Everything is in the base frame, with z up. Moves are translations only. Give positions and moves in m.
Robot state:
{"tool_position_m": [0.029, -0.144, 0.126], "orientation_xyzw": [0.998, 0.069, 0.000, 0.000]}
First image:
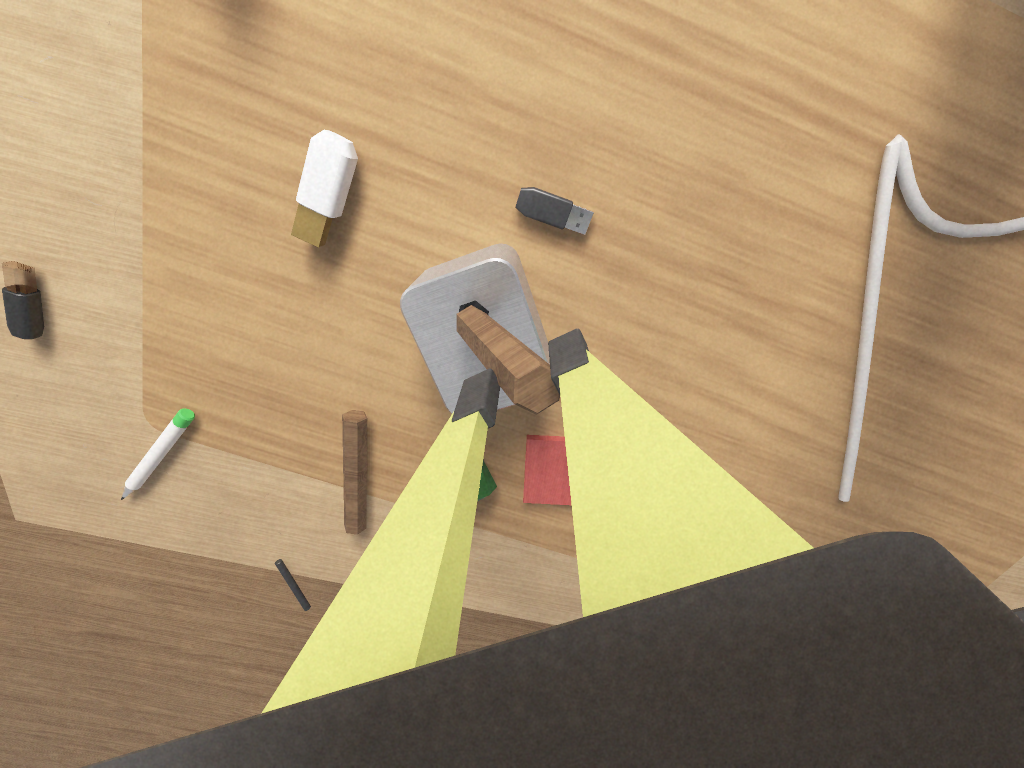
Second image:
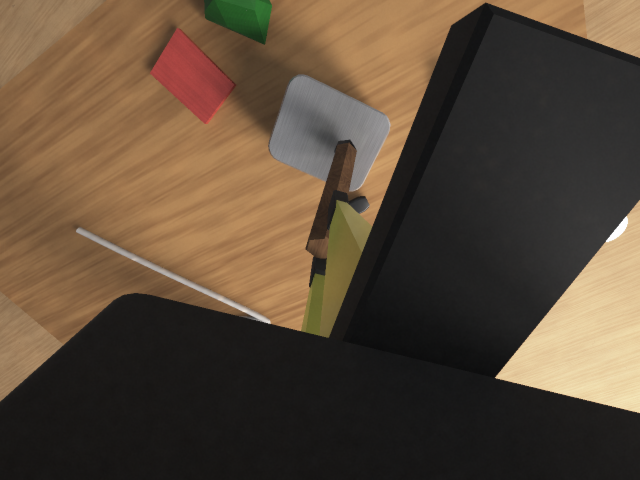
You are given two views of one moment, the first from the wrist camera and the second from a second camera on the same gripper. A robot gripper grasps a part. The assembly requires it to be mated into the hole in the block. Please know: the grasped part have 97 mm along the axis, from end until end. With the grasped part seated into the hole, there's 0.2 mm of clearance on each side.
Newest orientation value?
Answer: [0.998, 0.069, 0.000, 0.000]
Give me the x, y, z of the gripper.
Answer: [0.029, -0.144, 0.126]
